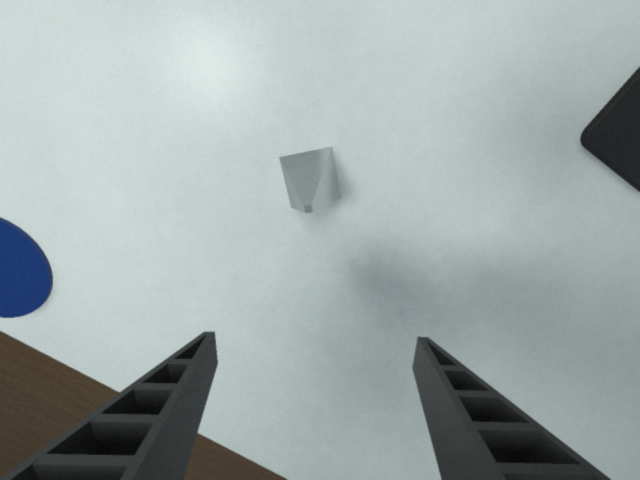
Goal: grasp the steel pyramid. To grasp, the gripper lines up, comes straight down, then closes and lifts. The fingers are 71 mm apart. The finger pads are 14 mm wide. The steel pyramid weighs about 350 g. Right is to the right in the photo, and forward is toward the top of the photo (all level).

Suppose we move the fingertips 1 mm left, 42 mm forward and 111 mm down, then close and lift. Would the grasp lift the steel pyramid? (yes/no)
no
